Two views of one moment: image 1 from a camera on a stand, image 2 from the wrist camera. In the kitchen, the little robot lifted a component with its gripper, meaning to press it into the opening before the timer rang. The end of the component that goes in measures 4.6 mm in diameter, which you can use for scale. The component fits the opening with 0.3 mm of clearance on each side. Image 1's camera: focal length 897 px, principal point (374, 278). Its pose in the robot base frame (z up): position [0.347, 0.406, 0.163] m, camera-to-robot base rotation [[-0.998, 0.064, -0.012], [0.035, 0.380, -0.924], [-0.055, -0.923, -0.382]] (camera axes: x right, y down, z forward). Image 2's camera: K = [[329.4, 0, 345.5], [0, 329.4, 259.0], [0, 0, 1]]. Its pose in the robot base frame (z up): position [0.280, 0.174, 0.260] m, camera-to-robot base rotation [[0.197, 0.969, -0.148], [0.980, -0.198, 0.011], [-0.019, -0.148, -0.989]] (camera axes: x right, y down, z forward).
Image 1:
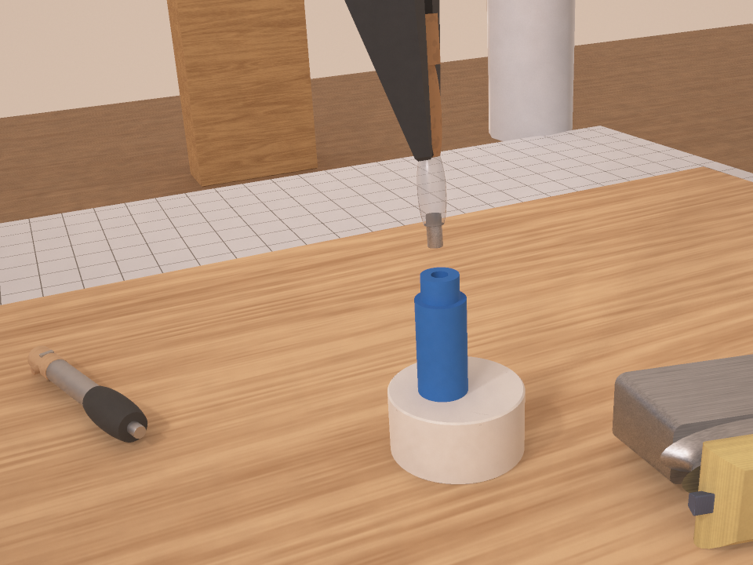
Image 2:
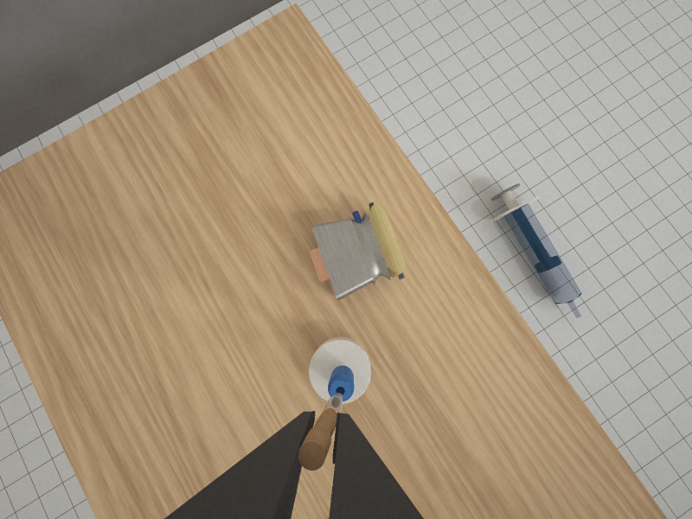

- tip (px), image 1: (435, 246)
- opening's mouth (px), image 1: (439, 274)
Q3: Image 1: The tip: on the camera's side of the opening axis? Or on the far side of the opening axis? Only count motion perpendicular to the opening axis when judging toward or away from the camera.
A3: far side
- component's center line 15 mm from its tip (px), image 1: (432, 196)
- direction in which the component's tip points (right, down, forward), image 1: [0.08, 0.96, 0.28]
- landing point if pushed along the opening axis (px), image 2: (338, 393)
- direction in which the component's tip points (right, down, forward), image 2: [0.12, 0.10, 0.99]
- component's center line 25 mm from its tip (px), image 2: (330, 413)
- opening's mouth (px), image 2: (340, 391)
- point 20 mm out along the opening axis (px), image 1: (437, 210)
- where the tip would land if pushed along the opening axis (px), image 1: (436, 273)
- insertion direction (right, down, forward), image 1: [0.05, 0.92, 0.38]
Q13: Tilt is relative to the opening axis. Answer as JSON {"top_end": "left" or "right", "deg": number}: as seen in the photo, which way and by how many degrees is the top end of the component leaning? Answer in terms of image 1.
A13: {"top_end": "left", "deg": 2}
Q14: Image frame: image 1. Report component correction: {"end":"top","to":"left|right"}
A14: {"end":"top","to":"right"}
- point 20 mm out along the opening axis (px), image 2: (339, 400)
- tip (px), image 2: (338, 397)
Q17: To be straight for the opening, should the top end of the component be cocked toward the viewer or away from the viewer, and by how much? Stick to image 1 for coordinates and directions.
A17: Toward the viewer, 6°
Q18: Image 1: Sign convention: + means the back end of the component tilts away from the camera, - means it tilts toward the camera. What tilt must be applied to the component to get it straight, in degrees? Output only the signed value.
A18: -6
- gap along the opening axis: 8.6 mm
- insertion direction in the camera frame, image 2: [0.02, 0.15, 0.99]
